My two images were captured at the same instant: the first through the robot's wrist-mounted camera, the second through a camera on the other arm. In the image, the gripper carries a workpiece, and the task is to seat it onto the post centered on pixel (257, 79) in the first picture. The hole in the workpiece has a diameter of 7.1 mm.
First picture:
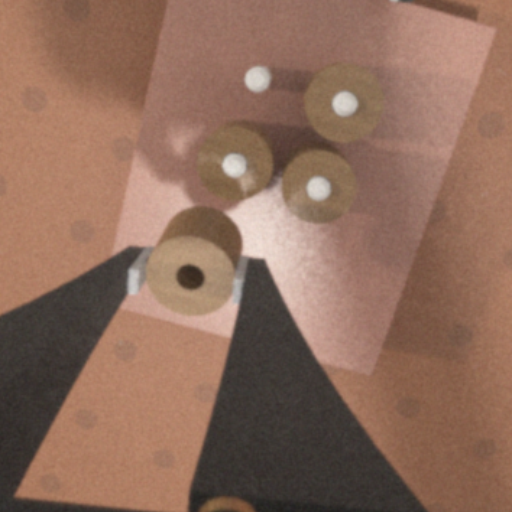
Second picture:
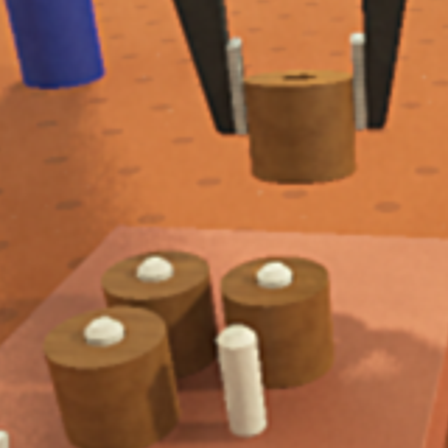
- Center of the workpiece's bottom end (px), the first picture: (203, 242)
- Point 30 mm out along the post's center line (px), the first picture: (249, 85)
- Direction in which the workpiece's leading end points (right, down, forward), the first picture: [0.07, -0.36, 0.93]
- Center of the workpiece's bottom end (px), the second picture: (304, 172)
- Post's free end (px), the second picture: (235, 331)
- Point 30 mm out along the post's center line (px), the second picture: (213, 165)
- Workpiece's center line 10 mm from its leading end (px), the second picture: (301, 123)
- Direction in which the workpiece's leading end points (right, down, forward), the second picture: [0.03, 0.91, 0.41]
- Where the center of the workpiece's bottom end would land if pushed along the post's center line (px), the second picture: (308, 226)
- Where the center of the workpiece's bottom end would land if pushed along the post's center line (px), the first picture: (209, 229)
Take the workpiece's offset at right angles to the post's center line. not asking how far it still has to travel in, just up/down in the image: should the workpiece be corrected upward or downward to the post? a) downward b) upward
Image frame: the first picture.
b
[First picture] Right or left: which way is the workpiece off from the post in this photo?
It's off to the left.
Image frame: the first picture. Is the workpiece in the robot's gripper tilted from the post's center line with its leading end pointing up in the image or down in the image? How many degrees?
8° up
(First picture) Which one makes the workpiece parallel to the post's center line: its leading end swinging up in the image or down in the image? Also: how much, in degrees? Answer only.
8° down
